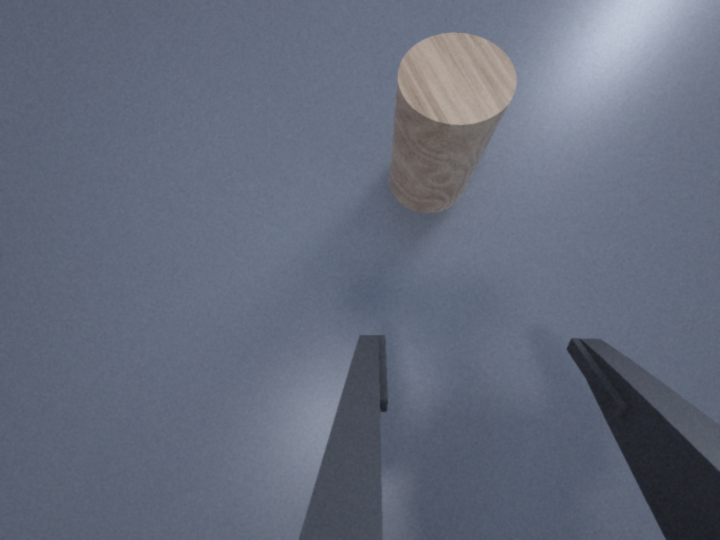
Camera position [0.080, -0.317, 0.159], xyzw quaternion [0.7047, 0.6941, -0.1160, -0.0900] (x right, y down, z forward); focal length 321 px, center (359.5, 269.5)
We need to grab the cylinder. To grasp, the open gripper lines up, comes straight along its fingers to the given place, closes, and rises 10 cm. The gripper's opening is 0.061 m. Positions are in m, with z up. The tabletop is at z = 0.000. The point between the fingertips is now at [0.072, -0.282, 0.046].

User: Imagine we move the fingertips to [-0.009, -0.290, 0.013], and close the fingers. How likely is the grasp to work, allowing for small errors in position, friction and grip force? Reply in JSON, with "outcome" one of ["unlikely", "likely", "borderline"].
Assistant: {"outcome": "borderline"}

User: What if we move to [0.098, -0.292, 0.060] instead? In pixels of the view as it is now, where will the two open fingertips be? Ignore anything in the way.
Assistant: [355, 432] and [579, 439]

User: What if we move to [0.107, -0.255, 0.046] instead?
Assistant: [478, 455] and [684, 462]

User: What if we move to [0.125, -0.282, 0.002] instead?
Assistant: [385, 474] and [531, 479]

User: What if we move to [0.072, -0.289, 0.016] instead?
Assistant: [367, 345] and [511, 348]
